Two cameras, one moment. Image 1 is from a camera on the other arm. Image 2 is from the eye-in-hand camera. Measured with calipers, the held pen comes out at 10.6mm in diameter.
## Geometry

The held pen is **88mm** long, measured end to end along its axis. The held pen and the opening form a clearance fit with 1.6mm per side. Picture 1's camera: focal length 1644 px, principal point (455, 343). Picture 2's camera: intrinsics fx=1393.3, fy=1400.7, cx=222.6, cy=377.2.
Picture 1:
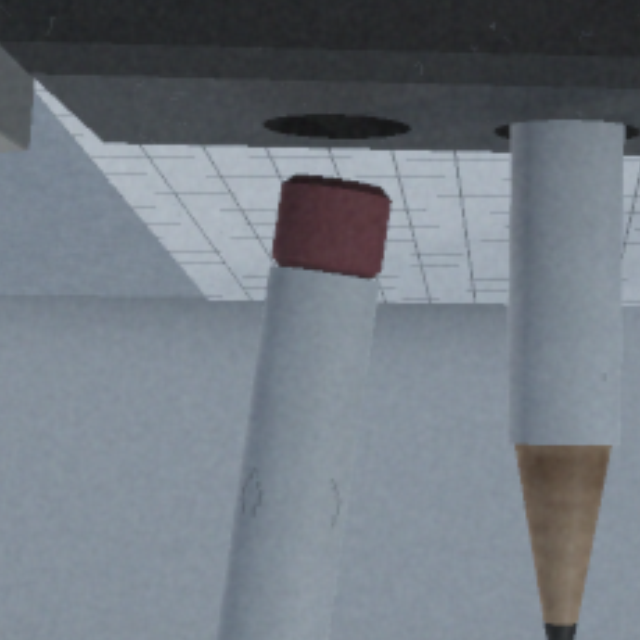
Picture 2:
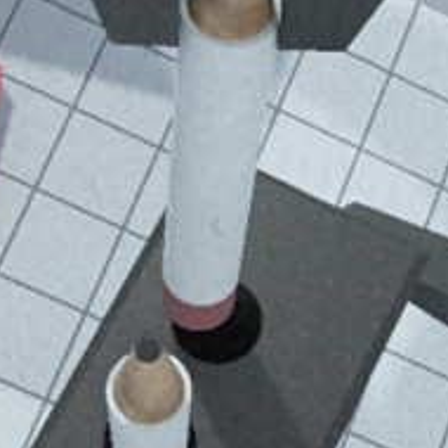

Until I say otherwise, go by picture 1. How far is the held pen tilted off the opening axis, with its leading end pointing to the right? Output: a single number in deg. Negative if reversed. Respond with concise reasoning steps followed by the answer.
Leading end at (338, 182)
30 mm back along its center line: (292, 495)
If it were straight, that would be at (332, 499)
The difference has a component of 39.9 px to the left
At about 10.61 px/mm, that's 39.9 / 10.61 = 3.8 mm
Its back end leans asin(3.8 / 30) = 7° that way, so its leading end points to the right
Answer: +7

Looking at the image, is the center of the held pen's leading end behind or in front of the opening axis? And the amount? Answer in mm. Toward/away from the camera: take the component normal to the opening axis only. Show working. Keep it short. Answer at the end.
Picture 1: leading end at (338, 182), opening at (337, 127)
Picture 2: leading end at (197, 300), opening at (217, 320)
Let g be the gap along the axis, d the offset away from picture 1's camera, and s the offset to the right in picture 1
s ≈ 0.2 mm
In picture 1 it looks 5.2 mm out along the axis: 0.99 g + 0.16 d = 5.2
In picture 2 it looks -3.2 mm across the axis (right is positive): -0.93 d - 0.37 s = -3.2
Solving: g = 4.7 mm, d = 3.4 mm
Answer: 3.4 mm behind

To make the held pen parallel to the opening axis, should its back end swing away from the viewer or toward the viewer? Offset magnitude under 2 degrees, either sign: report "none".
Toward
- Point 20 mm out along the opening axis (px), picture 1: (333, 342)
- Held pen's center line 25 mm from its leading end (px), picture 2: (207, 212)
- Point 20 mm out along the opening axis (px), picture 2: (223, 272)
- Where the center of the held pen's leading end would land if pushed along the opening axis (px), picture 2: (196, 310)
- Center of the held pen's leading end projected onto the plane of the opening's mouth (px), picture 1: (339, 132)

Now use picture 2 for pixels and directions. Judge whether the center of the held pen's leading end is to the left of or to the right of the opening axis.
Left
